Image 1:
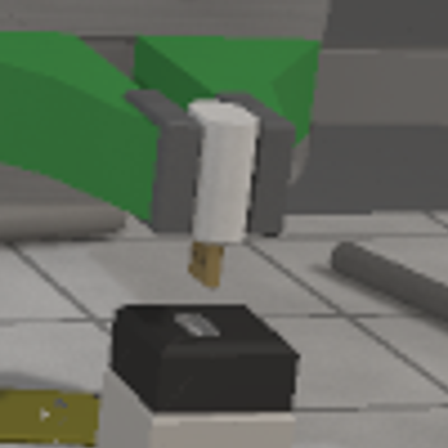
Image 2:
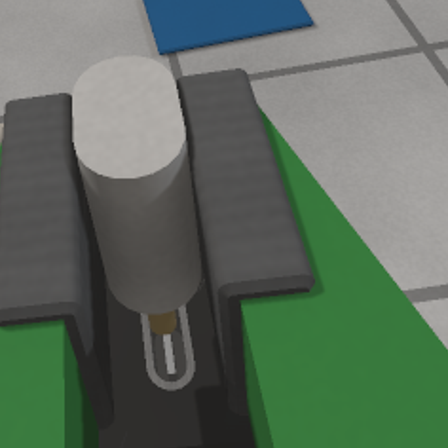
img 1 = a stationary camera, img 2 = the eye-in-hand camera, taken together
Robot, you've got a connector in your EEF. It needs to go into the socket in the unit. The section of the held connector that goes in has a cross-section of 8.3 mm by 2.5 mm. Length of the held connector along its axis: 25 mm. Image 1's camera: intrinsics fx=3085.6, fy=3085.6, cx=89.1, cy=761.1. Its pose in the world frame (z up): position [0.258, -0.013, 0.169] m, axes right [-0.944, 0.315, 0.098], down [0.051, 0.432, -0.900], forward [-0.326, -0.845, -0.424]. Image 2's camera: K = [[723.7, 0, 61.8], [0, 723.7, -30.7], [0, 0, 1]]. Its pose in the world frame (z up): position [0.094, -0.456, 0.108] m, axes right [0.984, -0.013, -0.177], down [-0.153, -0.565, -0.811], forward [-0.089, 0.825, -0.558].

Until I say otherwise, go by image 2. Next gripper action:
It's lined up and straight, so guide it straight in.
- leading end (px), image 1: (203, 280)
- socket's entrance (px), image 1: (197, 325)
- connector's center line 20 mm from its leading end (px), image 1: (219, 144)
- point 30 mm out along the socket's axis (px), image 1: (221, 122)
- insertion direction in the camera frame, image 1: [-0.10, 0.90, 0.42]
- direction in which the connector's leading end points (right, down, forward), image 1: [-0.10, 0.90, 0.43]
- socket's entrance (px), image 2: (166, 335)
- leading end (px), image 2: (159, 294)
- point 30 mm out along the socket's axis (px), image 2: (129, 129)
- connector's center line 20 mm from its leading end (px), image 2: (133, 151)
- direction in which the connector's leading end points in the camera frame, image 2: [0.18, 0.81, 0.55]
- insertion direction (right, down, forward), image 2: [0.18, 0.81, 0.56]
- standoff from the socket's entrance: 7.0 mm
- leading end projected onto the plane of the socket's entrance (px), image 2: (166, 333)
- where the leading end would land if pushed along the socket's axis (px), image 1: (198, 326)
